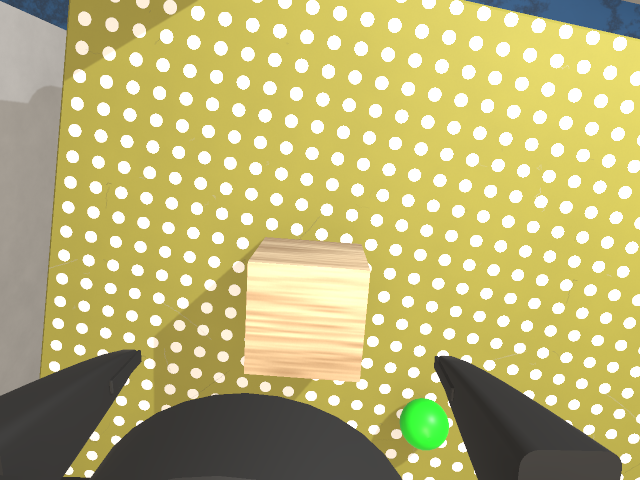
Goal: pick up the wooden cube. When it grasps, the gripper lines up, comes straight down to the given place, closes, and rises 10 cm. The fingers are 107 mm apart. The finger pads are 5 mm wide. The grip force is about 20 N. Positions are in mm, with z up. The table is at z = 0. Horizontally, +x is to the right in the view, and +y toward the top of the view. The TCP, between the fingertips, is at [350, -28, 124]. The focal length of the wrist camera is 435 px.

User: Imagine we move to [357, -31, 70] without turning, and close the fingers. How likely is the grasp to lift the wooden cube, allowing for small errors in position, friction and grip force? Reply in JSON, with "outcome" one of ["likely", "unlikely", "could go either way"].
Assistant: {"outcome": "unlikely"}
